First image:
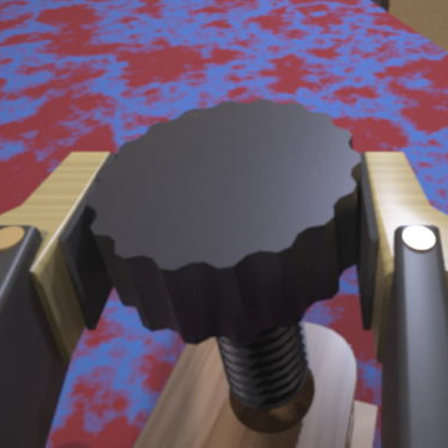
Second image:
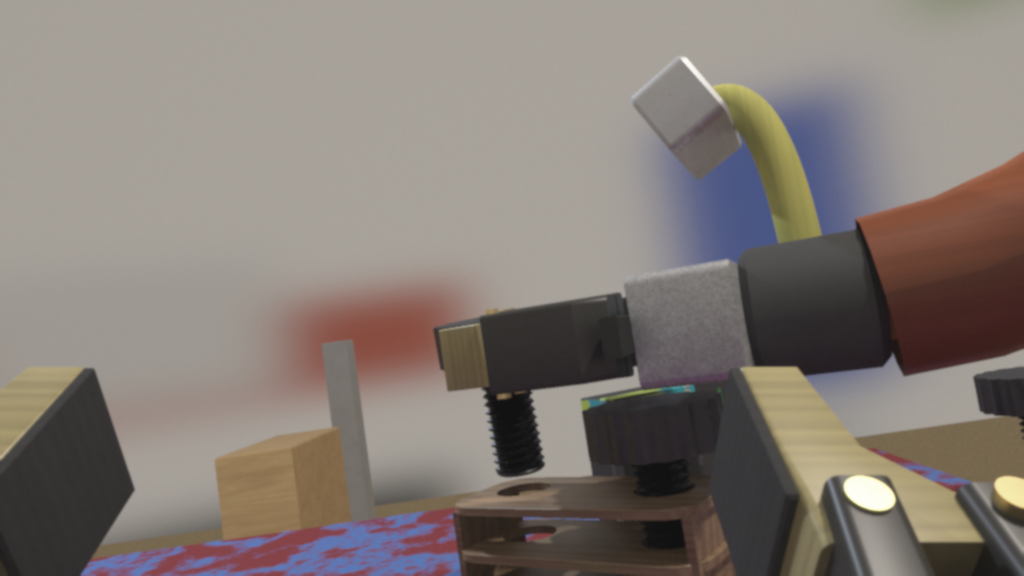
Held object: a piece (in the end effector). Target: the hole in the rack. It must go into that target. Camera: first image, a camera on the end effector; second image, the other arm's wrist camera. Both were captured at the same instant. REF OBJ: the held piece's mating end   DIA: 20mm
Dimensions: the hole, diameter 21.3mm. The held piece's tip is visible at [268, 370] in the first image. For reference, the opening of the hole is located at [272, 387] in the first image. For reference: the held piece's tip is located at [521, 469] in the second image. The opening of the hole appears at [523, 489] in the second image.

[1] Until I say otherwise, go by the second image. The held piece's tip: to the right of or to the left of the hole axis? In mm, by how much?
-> 0.2 mm right

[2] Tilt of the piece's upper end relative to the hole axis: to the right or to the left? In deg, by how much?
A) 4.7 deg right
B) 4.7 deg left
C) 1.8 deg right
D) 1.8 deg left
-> D

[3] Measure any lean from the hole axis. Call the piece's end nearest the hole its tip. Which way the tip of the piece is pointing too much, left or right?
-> It points too much to the right.

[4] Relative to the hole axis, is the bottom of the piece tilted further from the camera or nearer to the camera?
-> further

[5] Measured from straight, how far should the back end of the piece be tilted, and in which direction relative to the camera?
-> 4.7°, away from the camera

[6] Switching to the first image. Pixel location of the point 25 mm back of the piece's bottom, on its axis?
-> [254, 299]

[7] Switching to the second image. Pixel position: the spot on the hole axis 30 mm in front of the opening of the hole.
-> [512, 412]

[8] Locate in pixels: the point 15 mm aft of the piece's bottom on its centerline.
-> [514, 432]

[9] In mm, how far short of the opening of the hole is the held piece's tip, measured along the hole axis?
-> 7.6 mm

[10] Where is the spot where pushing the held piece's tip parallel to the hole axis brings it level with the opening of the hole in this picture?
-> [524, 489]

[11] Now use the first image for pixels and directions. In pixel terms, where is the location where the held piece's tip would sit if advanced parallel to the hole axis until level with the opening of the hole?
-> [270, 389]
